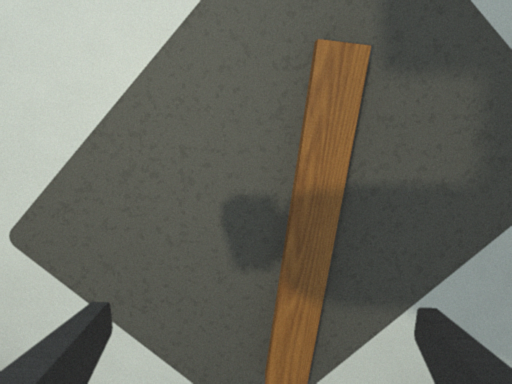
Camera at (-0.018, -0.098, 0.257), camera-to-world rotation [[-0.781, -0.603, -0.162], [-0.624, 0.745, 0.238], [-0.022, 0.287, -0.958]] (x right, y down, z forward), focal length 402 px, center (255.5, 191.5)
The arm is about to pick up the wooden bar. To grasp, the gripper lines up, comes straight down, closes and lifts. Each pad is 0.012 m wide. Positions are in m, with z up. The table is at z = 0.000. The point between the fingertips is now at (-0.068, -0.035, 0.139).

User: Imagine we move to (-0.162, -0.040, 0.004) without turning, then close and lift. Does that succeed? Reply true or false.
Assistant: false
